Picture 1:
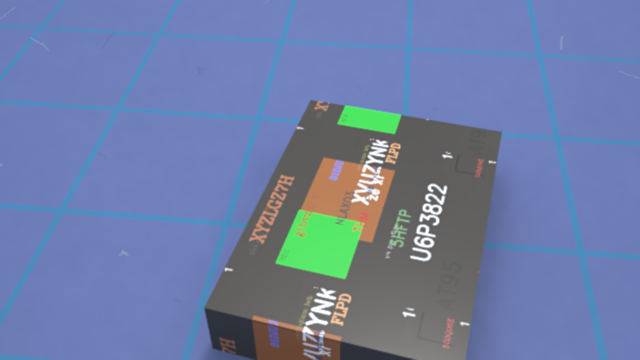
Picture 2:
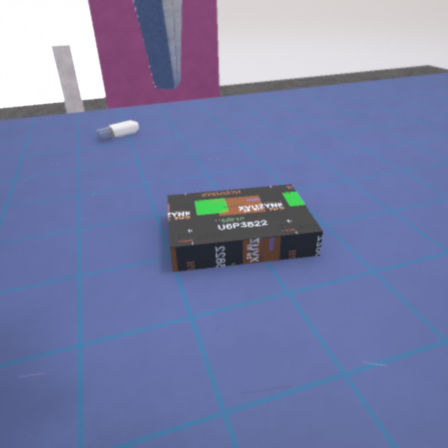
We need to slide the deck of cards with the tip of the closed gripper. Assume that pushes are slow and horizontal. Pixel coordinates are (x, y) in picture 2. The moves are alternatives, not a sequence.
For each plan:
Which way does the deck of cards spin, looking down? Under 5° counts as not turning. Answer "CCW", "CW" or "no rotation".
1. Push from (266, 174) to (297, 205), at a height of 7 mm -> CW
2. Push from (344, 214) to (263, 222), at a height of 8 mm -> no rotation
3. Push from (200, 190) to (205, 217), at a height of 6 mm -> CCW
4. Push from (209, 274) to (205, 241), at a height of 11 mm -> CW
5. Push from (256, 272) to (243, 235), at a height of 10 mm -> no rotation
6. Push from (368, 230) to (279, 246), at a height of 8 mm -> CW
